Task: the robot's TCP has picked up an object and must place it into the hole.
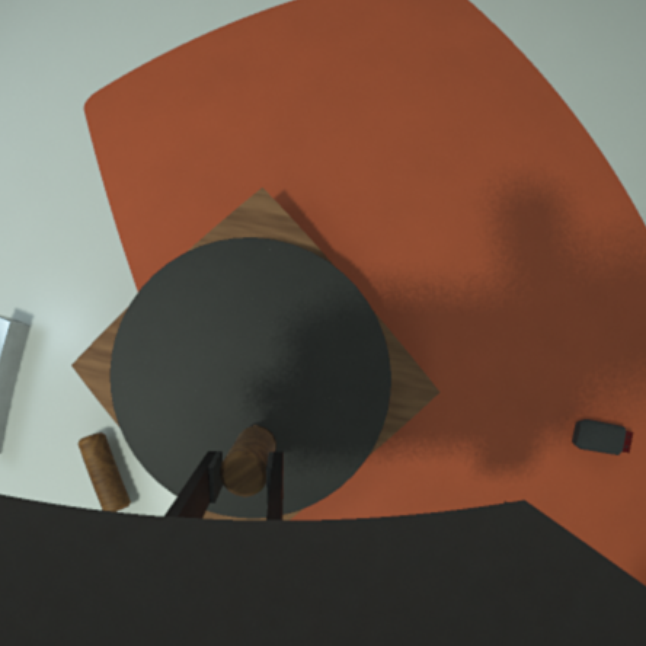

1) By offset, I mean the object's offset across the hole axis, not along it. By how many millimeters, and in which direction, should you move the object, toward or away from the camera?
1.5 mm away from the camera
